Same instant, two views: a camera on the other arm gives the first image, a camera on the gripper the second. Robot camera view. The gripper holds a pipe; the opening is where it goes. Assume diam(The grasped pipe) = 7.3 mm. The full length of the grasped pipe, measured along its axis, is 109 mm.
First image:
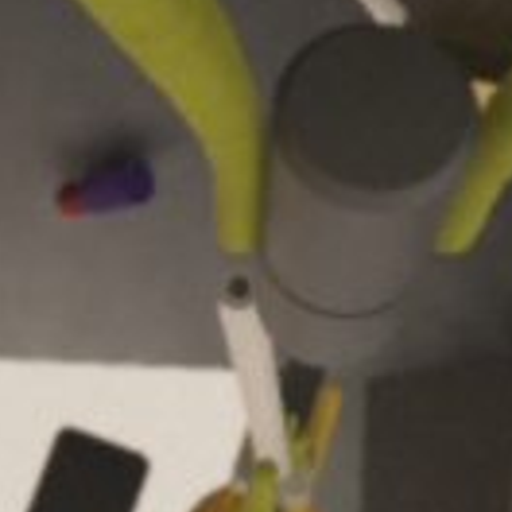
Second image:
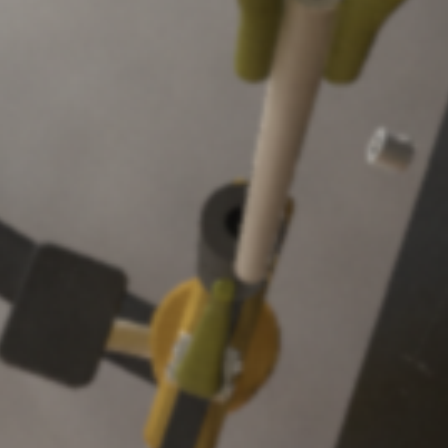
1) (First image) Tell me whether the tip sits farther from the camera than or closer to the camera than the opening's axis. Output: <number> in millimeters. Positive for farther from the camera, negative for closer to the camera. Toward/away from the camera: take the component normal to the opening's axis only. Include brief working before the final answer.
The first image: tip at [239, 287], opening at [328, 296]
The second image: tip at [251, 267], opening at [242, 222]
Let g be the gap along the axis, d the offset away from the first image's camera, and s the offset to the right in the first image
s ≈ -13.0 mm
In the first image it looks 1.8 mm out along the axis: 0.37 g - 0.92 d - 0.1 s = 1.8
In the second image it looks 4.4 mm across the axis (right is positive): 1.0 d - 0.07 s = 4.4
Solving: g = 10.0 mm, d = 3.5 mm
Final answer: 3.5

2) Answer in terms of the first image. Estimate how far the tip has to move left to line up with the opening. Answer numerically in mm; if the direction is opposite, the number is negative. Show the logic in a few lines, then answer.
Tip at [239, 287], opening at [328, 296]
Gap along the axis ≈ 10.2 mm
Pushed straight in, it lands at [240, 260]
Its miss has a component of 92.3 px left
Scale that way ≈ 7.11 px/mm
Offset = 92.3 / 7.11 = 13.0 mm
Final answer: -13.0

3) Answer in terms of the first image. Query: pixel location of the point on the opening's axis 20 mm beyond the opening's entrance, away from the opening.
[316, 343]

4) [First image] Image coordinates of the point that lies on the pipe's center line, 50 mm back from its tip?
[259, 390]

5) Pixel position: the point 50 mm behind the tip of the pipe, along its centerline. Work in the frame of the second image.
[272, 180]

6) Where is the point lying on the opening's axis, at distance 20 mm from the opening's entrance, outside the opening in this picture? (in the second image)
[248, 198]

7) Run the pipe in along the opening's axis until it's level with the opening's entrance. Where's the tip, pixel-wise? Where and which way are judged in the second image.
[248, 276]

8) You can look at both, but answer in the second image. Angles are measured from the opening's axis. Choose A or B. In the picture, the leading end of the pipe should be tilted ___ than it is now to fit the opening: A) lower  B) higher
B
